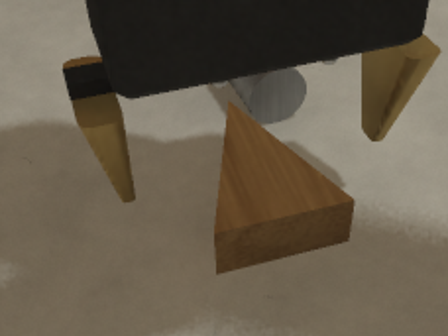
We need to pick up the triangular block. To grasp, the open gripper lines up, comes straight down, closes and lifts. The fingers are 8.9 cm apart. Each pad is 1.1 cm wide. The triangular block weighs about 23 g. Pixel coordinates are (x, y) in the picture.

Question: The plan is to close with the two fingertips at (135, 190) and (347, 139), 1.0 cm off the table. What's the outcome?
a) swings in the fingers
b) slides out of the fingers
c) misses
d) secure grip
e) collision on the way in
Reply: d
